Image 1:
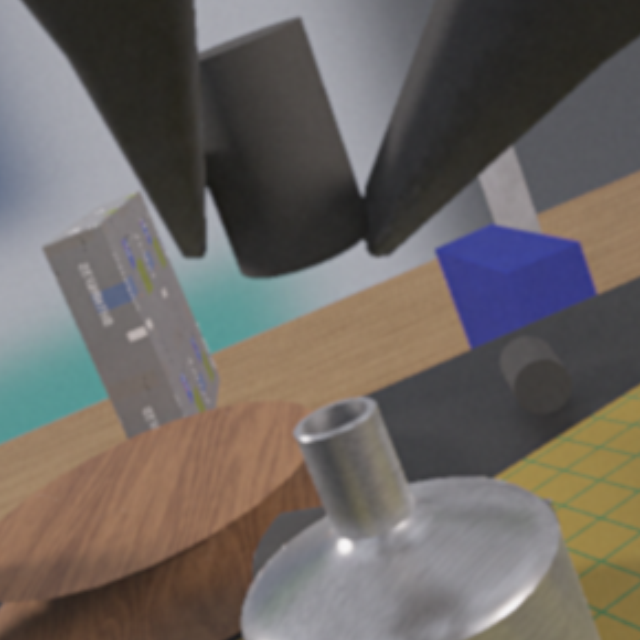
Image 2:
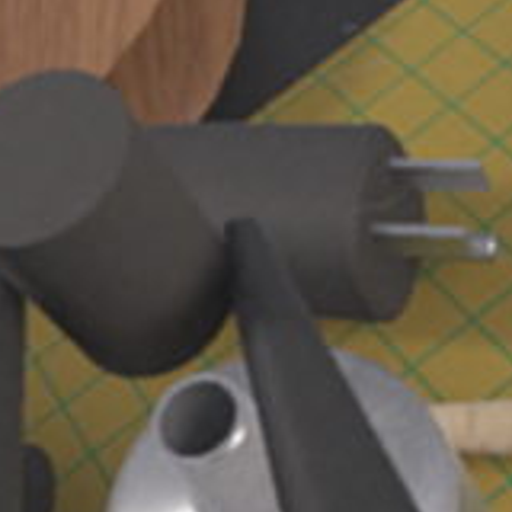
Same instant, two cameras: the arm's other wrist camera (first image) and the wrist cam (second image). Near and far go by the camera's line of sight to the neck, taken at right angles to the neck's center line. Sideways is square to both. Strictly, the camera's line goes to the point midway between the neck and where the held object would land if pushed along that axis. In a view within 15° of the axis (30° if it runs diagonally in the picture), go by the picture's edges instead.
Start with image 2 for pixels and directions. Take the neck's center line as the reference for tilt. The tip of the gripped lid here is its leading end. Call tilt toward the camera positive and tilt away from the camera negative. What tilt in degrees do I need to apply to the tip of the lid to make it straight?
+6°

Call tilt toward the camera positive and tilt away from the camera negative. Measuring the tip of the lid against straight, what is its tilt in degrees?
-6°

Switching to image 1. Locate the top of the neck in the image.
(334,417)

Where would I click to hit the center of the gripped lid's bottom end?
(306,249)

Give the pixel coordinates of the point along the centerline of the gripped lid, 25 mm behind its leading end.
(232,49)

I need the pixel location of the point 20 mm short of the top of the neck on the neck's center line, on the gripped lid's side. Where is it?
(275,270)

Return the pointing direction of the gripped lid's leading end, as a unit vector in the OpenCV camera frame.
[0.35, 0.89, 0.30]

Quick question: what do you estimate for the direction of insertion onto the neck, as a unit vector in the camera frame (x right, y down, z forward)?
[0.37, 0.91, 0.19]

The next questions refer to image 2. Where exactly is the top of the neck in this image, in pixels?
(197,418)

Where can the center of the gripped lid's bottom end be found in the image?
(153,296)

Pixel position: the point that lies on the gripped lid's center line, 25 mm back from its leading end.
(36,158)

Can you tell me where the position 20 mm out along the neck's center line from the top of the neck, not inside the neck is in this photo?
(115,317)

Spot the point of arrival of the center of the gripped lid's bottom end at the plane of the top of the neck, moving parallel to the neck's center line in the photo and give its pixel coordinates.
(236,405)

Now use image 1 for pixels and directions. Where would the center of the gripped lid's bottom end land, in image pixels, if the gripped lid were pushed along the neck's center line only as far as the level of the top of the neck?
(367,404)
